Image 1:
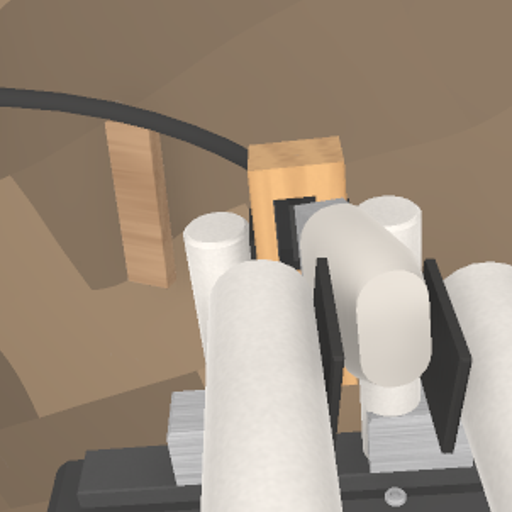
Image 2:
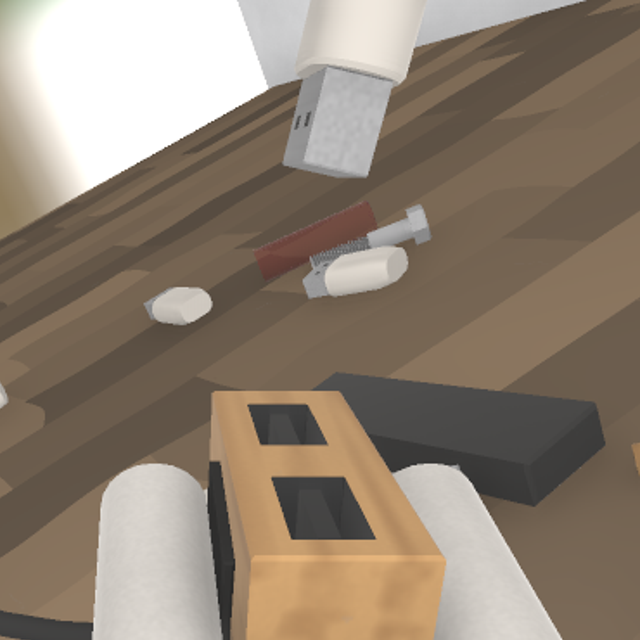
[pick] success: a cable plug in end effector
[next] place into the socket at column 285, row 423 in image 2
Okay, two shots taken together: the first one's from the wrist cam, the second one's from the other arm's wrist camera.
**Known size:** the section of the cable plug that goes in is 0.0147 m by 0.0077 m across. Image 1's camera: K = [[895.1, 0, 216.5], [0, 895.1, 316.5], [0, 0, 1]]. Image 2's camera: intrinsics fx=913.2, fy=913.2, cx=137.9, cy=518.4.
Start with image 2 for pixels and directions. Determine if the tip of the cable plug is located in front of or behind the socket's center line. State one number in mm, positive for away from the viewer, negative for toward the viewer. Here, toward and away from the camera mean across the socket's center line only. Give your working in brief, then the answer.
Image 2: leading end at [322, 170], socket at [285, 423]
Image 1: leading end at [322, 246], socket at [297, 234]
Let g be the gap along the axis, d the offset away from image 2's camera, and s the offset to the right in image 2
s ≈ 2.1 mm
In image 2 it looks 31.2 mm out along the axis: 0.94 g + 0.34 d = 31.2
In image 1 it looks 2.1 mm out along the axis: 0.4 g - 0.91 d + 0.15 s = 2.1
Solving: g = 29.3 mm, d = 10.9 mm
=> 10.9
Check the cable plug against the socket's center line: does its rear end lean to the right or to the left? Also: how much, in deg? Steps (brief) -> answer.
Leading end at [322, 170]
10 mm back along its center line: [344, 83]
If it were straight, that would be at [329, 81]
The difference has a component of 15.5 px to the right
At about 8.55 px/mm, that's 15.5 / 8.55 = 1.8 mm
Its rear end leans asin(1.8 / 10) = 10° that way, so its leading end points to the left
=> 10 deg right
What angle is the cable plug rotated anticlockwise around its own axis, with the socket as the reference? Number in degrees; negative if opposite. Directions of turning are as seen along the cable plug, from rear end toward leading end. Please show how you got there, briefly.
Across its leading end, its midline runs from [291, 164] to [352, 177]
Matched to the socket, that would run from [291, 164] to [352, 177]
So it's rolled about 0°
=> 0
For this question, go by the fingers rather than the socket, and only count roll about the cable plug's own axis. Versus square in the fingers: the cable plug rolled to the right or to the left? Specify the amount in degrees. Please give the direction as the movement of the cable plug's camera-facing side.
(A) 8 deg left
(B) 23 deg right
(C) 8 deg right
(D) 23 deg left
C
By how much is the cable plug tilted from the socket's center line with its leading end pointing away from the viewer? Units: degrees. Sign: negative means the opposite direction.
-8
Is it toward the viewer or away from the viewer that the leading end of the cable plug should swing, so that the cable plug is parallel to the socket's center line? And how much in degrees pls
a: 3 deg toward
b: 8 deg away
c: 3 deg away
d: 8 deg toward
b
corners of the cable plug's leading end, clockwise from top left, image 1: [293, 205], [342, 197], [349, 285], [303, 293]
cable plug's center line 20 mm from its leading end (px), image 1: [358, 288]
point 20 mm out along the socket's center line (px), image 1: [300, 280]
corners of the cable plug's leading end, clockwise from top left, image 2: [282, 165], [303, 162], [367, 177], [339, 177]
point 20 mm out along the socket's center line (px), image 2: [297, 263]
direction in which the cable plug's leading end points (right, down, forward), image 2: [-0.20, 0.92, 0.34]
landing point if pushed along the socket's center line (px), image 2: [303, 397]
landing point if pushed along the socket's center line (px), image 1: [314, 181]
